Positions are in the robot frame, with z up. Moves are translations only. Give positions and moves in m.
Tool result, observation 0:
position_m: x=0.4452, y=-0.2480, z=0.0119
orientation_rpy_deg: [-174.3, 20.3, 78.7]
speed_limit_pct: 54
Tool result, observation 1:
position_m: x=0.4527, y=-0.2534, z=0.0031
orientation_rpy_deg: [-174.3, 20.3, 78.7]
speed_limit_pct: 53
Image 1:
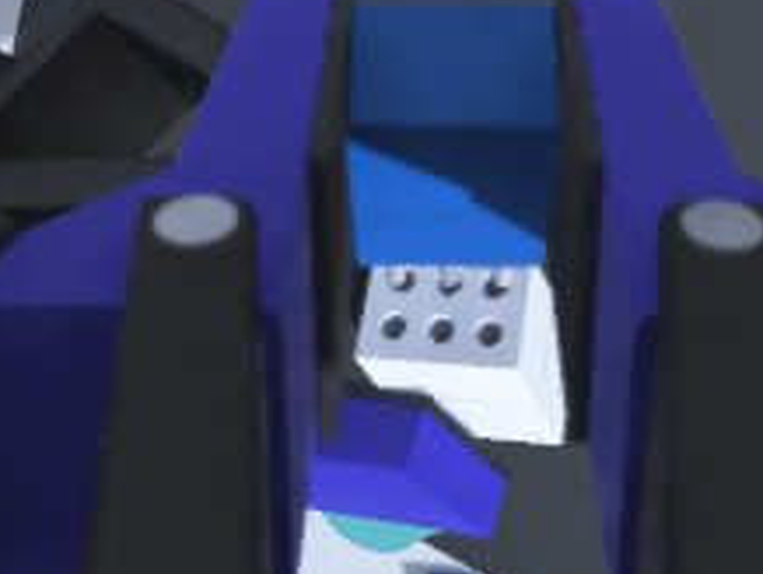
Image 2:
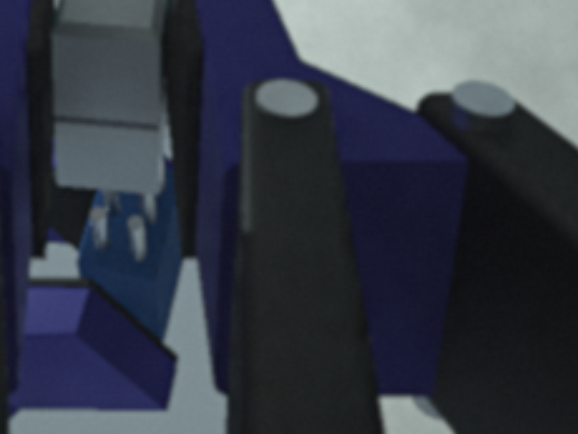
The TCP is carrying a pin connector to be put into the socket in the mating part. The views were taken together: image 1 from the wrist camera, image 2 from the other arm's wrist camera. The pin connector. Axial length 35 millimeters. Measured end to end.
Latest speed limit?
53%
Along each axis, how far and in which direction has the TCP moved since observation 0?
x=0.0075, y=-0.0054, z=-0.0088
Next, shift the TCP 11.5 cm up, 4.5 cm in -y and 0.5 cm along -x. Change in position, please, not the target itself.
x=-0.0050, y=-0.0450, z=0.1150
